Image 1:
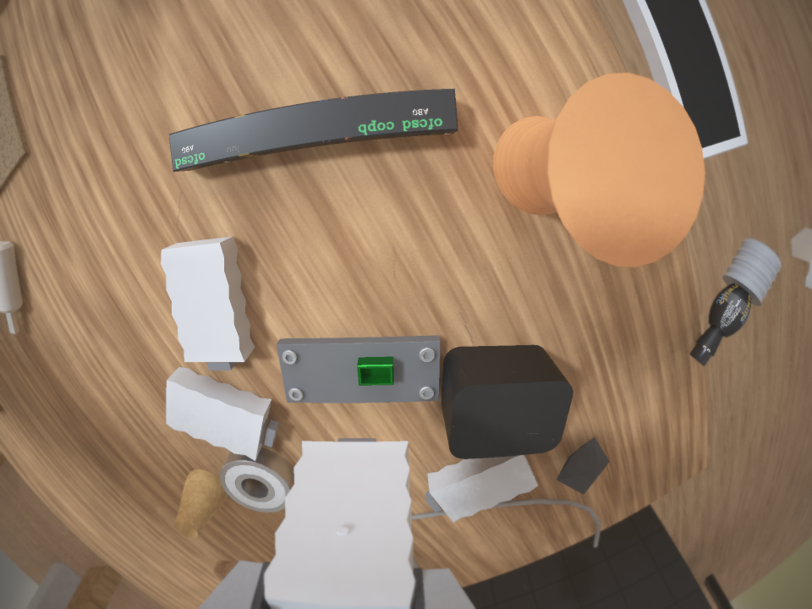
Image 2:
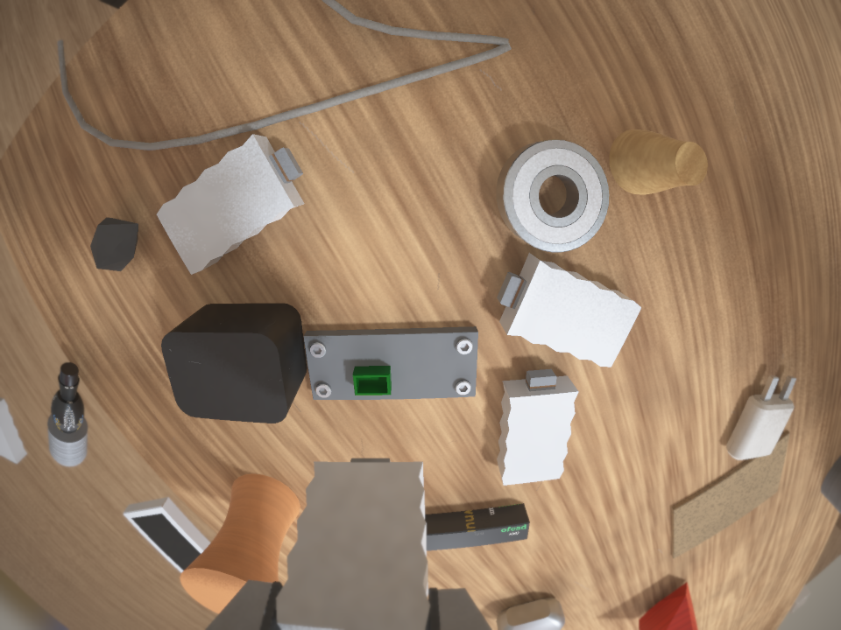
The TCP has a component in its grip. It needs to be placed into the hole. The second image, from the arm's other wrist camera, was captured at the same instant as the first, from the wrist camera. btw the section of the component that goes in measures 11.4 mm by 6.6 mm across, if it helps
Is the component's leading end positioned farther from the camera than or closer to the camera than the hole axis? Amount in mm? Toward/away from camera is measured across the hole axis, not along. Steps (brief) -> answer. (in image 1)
Image 1: tip at (358, 446), hole at (375, 375)
Image 2: tip at (371, 466), hole at (371, 385)
Let g be the gap along the axis, d the offset away from image 1's camera, and s the offset to the right in image 1
s ≈ -3.5 mm
In image 1 it looks 22.0 mm out along the axis: 0.51 g + 0.86 d + 0.02 s = 22.0
In image 2 it looks 24.0 mm out along the axis: 0.51 g - 0.86 d + 0.05 s = 24.0
Solving: g = 45.3 mm, d = -1.2 mm
=> Closer, 1.2 mm

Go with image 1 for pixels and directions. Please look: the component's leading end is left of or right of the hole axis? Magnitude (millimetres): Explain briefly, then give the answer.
Tip at (358, 446), hole at (375, 375)
Gap along the axis ≈ 45.3 mm
Pushed straight in, it lands at (367, 372)
Its miss has a component of 8.7 px left
Scale that way ≈ 2.48 px/mm
Offset = 8.7 / 2.48 = 3.5 mm
=> Left, 3.5 mm

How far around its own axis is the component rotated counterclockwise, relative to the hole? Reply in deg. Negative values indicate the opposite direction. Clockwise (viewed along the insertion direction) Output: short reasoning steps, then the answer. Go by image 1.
Across its tip, its midline runs from (340, 445) to (375, 445)
Matched to the hole, that would run from (340, 445) to (375, 445)
So it's rolled about 0°
=> 0
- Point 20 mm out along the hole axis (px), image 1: (373, 403)
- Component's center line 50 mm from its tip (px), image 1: (342, 592)
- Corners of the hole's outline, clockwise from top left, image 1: (360, 368), (390, 367), (390, 383), (361, 383)
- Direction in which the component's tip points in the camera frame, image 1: [-0.03, -0.34, 0.94]
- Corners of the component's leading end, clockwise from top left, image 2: (352, 458), (389, 458), (390, 473), (354, 473)
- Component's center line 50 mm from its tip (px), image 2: (355, 617)
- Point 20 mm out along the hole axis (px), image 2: (367, 414)
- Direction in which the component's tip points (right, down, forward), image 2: [-0.03, -0.34, 0.94]
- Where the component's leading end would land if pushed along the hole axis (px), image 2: (380, 389)

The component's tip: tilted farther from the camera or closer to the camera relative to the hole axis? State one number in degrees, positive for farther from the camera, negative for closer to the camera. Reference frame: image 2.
0

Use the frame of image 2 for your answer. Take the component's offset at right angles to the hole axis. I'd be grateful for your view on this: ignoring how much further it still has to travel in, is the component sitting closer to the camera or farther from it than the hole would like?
farther

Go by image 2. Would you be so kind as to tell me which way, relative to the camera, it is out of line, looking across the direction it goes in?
Away from the camera
